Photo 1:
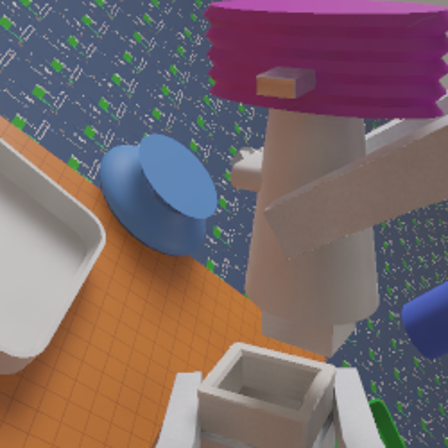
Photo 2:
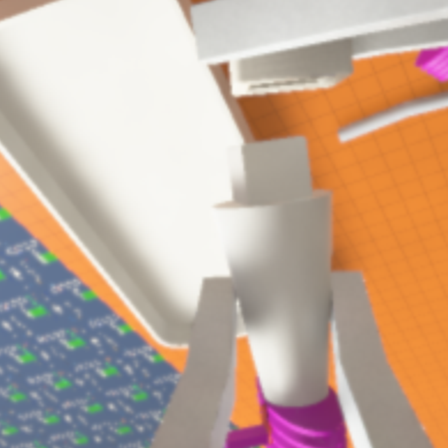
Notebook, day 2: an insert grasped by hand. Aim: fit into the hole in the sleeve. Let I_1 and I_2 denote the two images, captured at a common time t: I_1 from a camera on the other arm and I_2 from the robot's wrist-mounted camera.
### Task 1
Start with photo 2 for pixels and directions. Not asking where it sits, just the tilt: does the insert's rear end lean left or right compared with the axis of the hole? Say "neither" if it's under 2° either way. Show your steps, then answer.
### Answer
Tip at (263, 141)
50 mm back along its center line: (294, 375)
If it were straight, that would be at (283, 377)
The difference has a component of 11.1 px right
At about 4.66 px/mm, that's 11.1 / 4.66 = 2.4 mm
Its rear end leans asin(2.4 / 50) = 3° that way, so its tip points left
Answer: right
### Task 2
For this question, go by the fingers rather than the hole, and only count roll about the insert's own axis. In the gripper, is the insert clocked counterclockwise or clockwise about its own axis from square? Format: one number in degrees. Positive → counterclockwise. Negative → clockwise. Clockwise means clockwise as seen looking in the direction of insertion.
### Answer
-13
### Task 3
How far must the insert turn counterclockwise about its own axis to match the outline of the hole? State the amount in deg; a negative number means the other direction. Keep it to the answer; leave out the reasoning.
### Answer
9
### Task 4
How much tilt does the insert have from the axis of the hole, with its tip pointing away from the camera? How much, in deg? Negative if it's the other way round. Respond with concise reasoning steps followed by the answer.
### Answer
Tip at (263, 141)
50 mm back along its center line: (294, 375)
If it were straight, that would be at (283, 377)
The difference has a component of 0.5 px farther from the camera
At about 1.43 px/mm, that's 0.5 / 1.43 = 0.3 mm
Its rear end leans asin(0.3 / 50) = 0° that way
Answer: 0
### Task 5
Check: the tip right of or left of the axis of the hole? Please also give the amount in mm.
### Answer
6.1 mm left
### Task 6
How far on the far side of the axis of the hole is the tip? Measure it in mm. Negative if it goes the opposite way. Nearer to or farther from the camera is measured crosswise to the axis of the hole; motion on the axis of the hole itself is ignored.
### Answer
-8.5
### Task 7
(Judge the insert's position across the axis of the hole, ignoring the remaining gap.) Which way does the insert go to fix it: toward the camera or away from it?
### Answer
Away from the camera, 8.5 mm.
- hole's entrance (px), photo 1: (267, 377)
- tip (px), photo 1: (308, 333)
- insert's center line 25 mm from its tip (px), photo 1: (311, 240)
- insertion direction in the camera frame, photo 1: [0.03, 0.81, 0.59]
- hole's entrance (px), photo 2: (288, 85)
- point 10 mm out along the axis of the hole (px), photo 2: (291, 133)
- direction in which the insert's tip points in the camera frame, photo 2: [-0.14, -0.98, -0.14]
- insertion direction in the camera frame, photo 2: [-0.09, -0.99, -0.14]
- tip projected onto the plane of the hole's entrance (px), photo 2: (258, 85)
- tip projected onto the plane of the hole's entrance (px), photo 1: (306, 370)
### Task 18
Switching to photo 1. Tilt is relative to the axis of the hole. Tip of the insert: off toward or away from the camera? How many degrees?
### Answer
Away, 2°
